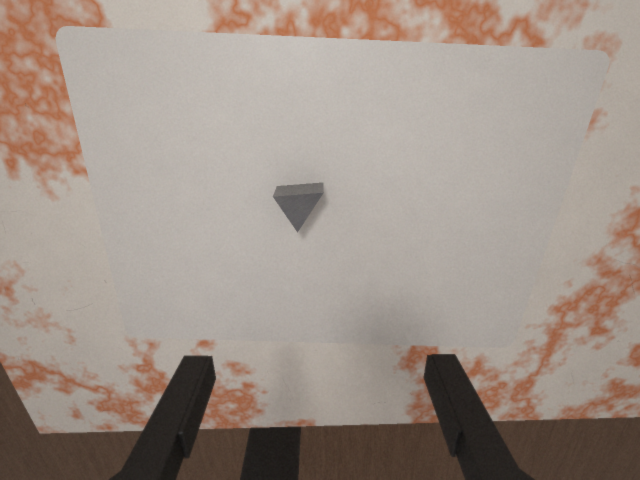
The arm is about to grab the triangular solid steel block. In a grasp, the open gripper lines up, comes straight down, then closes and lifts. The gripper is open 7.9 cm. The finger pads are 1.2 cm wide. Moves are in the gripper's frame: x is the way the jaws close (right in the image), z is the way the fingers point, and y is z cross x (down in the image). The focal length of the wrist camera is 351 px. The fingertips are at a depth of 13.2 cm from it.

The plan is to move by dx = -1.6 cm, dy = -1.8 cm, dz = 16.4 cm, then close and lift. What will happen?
It's held firmly, and lifts cleanly.
